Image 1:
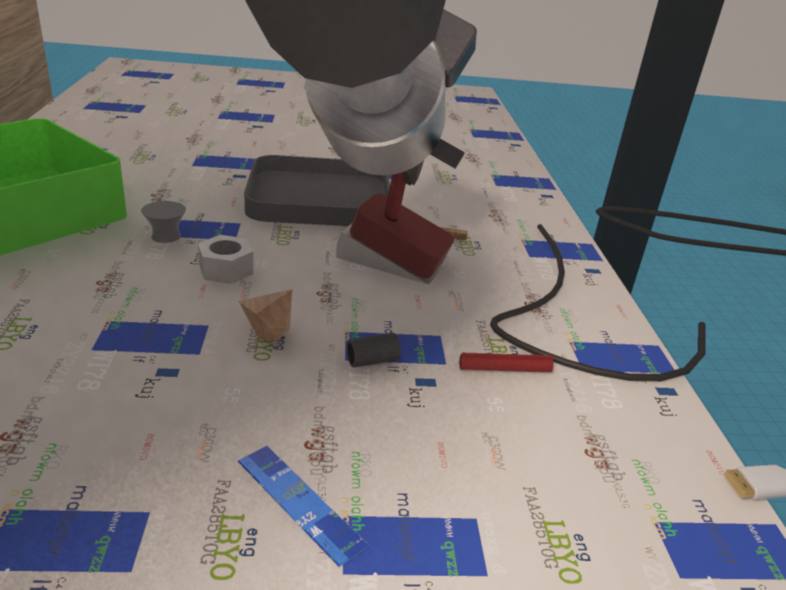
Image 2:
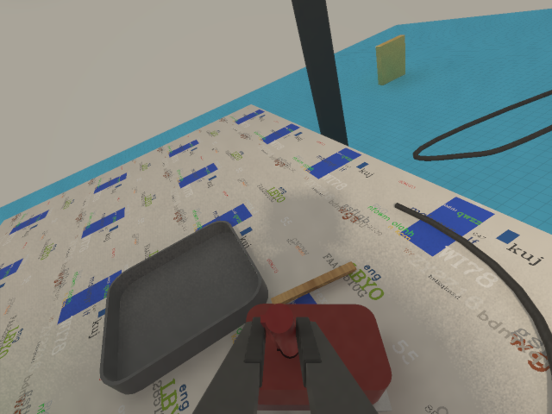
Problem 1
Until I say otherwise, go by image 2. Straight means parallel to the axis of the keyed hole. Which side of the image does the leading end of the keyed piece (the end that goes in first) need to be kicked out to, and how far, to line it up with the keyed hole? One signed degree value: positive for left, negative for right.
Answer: 4°
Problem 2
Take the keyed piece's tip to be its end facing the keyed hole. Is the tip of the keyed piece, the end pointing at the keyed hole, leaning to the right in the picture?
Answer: Yes
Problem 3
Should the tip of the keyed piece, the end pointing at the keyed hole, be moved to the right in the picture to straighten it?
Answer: No
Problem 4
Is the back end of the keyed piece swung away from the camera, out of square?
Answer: No
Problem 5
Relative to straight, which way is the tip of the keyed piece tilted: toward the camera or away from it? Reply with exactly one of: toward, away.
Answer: away
